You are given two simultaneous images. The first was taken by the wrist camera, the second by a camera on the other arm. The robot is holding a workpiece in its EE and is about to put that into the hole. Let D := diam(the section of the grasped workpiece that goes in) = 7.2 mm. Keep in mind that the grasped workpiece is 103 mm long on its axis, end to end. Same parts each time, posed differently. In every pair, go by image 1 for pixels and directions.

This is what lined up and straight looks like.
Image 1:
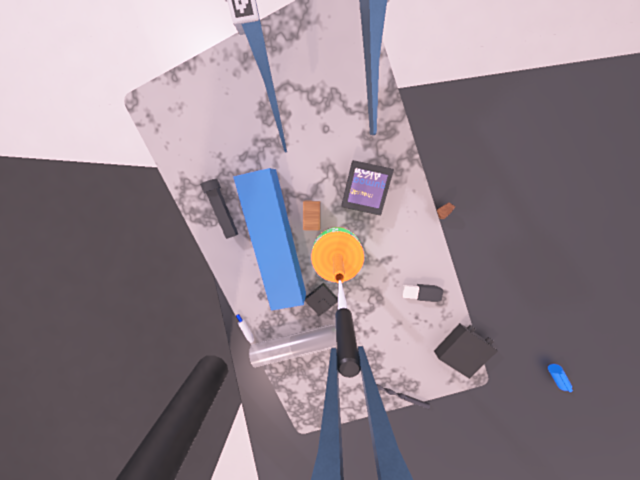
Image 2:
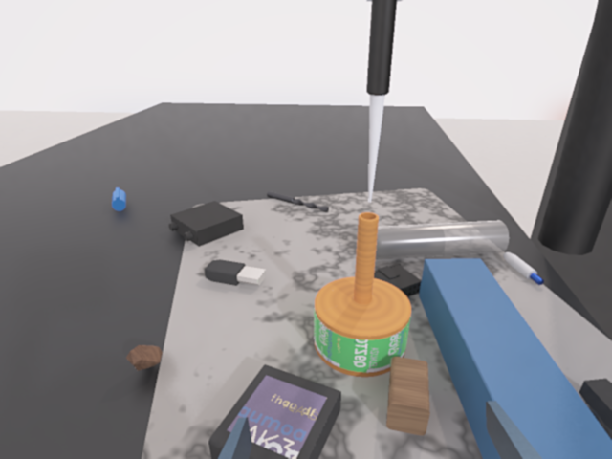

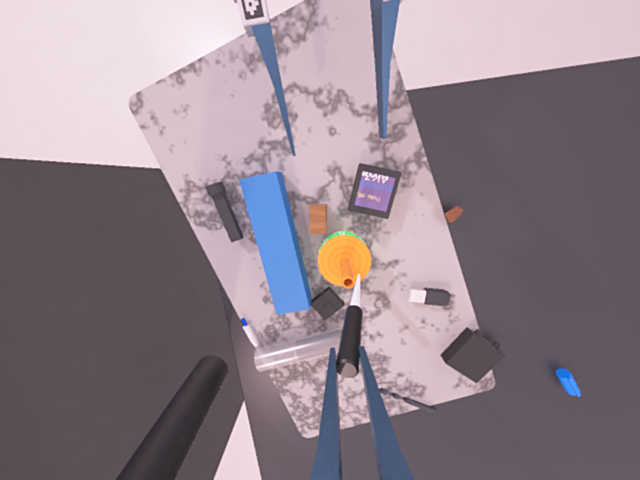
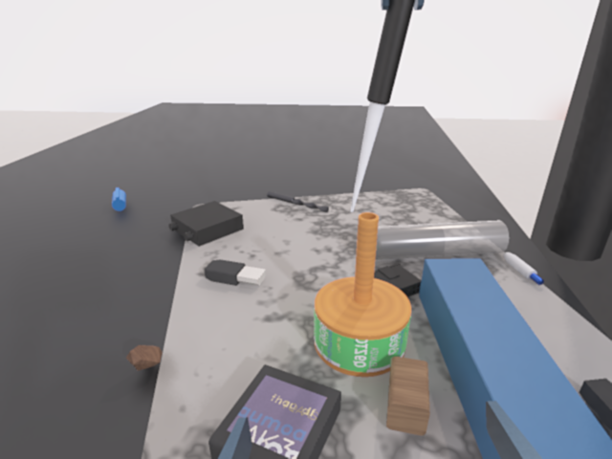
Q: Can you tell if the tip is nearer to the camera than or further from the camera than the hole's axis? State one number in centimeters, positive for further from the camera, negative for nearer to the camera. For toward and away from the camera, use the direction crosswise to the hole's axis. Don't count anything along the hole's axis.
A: -0.75
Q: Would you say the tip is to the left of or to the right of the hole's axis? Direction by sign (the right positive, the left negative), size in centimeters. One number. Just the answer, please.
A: 1.05
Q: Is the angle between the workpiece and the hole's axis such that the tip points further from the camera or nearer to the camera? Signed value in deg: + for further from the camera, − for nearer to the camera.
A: -2
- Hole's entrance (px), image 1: (348,282)
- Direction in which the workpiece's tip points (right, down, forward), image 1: [0.23, -0.30, 0.93]

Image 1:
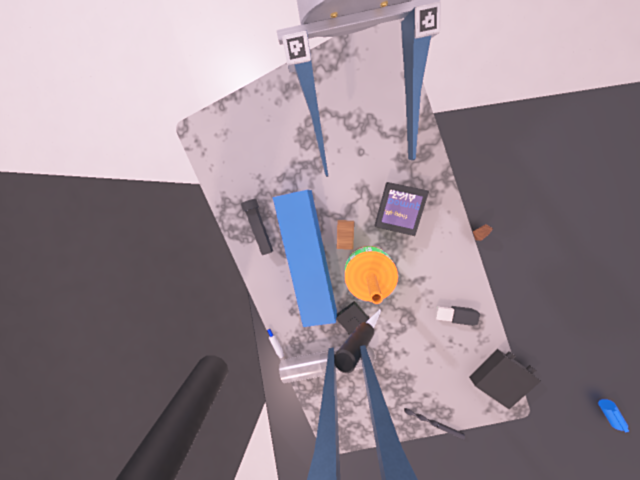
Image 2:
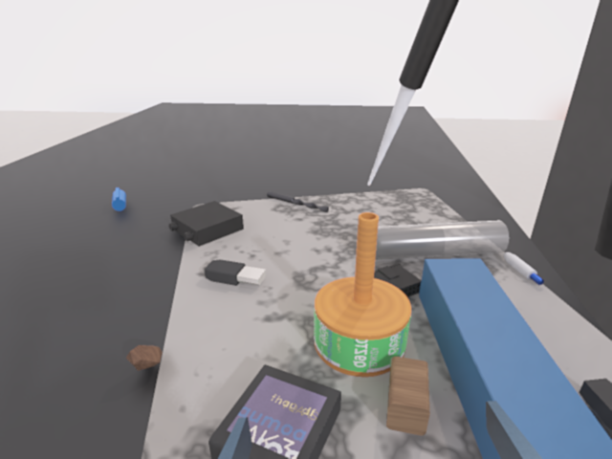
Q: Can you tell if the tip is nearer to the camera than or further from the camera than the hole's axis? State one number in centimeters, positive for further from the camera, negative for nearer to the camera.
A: 0.37
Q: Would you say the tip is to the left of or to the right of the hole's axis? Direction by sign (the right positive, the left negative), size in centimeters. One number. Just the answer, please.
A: 0.03
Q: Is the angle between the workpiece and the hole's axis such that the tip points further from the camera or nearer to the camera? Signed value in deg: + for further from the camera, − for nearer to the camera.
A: 16
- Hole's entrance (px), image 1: (376,298)
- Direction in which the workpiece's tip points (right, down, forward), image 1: [0.41, 0.02, 0.91]

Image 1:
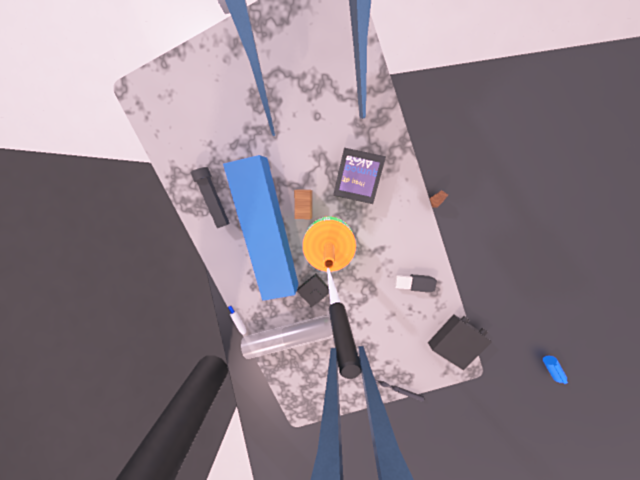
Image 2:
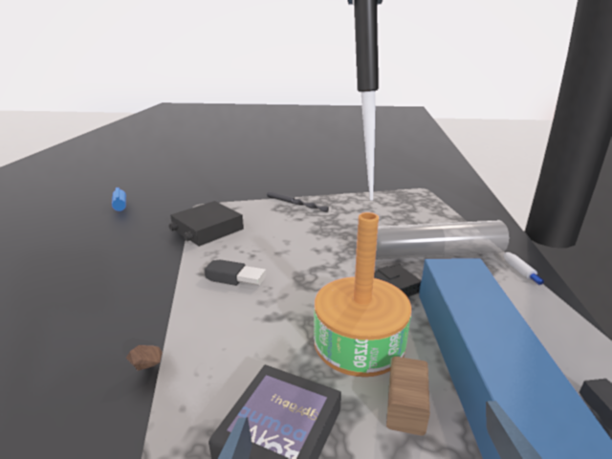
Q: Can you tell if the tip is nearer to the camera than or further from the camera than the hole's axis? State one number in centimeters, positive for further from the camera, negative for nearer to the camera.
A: 0.15
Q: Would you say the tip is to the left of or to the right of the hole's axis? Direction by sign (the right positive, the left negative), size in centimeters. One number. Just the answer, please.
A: -0.08
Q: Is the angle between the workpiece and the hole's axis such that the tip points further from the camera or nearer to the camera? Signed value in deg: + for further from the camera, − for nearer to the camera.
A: -7
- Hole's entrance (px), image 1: (329,263)
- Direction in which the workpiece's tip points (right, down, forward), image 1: [-0.05, -0.36, 0.93]

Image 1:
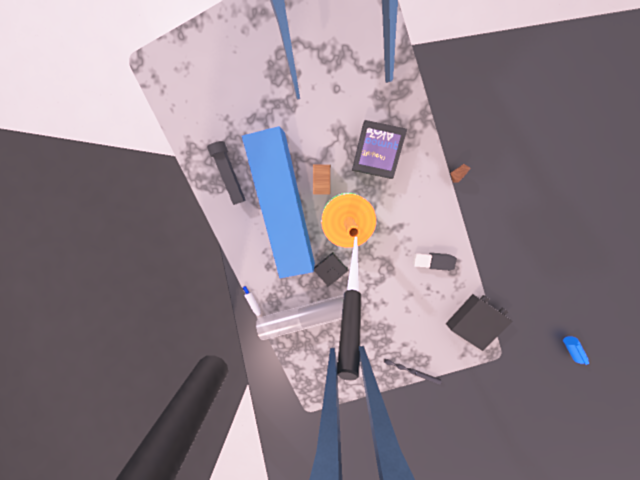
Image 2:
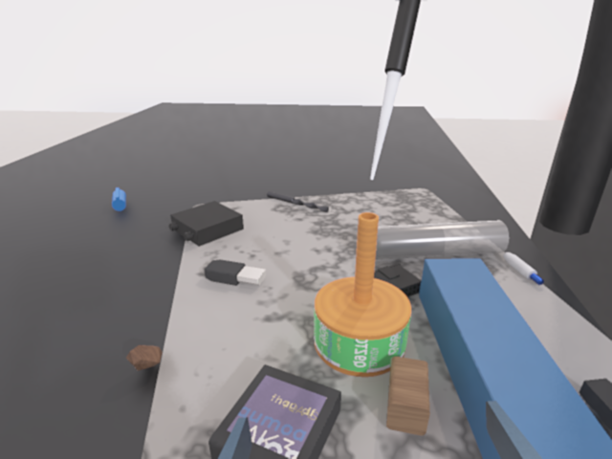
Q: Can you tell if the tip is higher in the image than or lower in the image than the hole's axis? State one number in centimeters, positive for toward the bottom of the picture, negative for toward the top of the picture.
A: -0.03
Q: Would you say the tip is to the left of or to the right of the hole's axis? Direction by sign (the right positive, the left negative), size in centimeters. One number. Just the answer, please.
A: -0.02
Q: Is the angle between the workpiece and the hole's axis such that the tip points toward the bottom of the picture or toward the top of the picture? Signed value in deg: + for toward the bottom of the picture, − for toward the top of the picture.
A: -27
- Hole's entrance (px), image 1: (353,232)
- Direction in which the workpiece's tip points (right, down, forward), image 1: [0.17, -0.64, 0.75]
